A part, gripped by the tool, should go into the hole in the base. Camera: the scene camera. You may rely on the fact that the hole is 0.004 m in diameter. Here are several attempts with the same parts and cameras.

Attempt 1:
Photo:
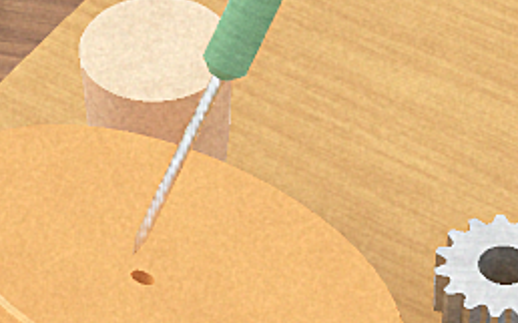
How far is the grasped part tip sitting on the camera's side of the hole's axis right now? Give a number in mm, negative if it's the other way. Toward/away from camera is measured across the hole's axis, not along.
+3.5

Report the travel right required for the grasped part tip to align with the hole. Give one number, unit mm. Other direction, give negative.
+2.8
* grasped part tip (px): (133, 254)
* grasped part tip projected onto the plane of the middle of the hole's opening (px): (122, 281)
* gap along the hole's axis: 5.1 mm

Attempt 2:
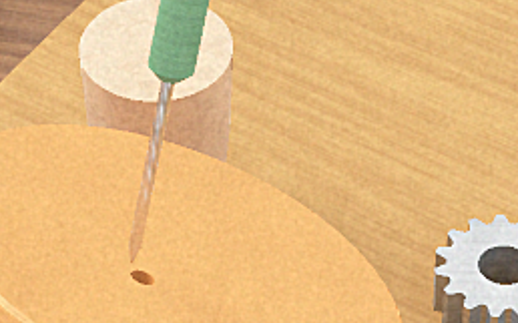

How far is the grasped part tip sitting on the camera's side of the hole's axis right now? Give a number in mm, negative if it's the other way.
+1.0

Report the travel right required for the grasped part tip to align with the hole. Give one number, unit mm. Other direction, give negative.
+2.6
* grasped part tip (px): (131, 262)
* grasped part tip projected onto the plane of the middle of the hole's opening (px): (126, 274)
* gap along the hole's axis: 2.3 mm

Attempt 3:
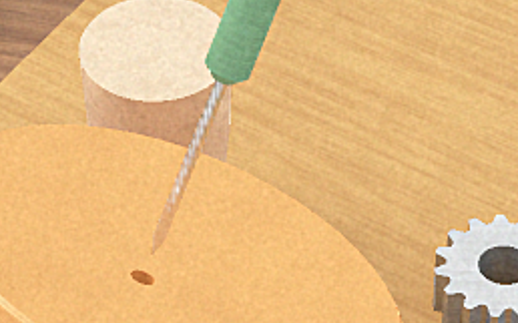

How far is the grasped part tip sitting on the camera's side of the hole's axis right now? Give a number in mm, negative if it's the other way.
0.0

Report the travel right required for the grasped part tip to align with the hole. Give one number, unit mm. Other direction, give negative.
0.0
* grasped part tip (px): (152, 254)
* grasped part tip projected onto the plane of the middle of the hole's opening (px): (142, 277)
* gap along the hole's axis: 4.5 mm

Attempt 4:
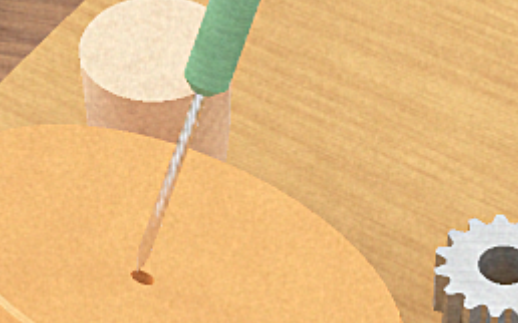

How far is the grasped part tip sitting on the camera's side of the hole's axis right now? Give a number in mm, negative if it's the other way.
+0.8

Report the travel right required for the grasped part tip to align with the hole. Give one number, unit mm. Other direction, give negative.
+1.2
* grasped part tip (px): (137, 271)
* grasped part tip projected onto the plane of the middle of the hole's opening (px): (135, 277)
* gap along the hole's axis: 1.1 mm

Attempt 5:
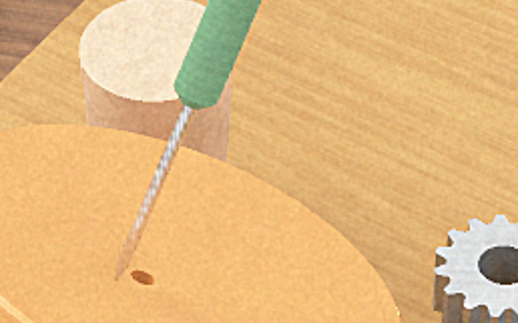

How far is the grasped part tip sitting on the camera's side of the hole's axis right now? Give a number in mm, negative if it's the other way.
+5.0

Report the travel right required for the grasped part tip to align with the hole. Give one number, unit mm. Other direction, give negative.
+3.8
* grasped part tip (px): (115, 280)
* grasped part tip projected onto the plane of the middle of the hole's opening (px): (114, 282)
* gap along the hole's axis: 0.5 mm

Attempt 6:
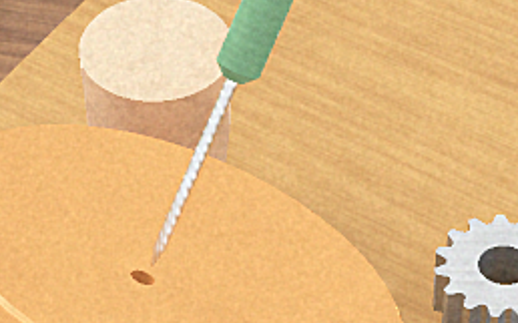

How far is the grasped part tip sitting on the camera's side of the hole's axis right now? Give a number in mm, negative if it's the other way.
+1.6

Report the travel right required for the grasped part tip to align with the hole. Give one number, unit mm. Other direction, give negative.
-0.6
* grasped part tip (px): (151, 266)
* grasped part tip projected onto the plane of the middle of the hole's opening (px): (144, 283)
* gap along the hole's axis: 3.4 mm

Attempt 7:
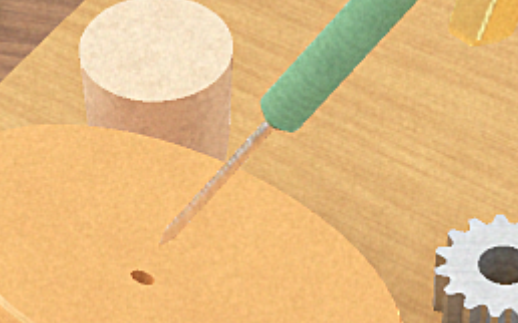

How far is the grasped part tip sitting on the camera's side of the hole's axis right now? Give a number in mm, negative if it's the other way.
+0.2

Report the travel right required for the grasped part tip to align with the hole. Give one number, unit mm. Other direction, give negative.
-0.5
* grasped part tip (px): (159, 245)
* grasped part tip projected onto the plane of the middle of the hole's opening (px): (145, 279)
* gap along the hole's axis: 6.5 mm
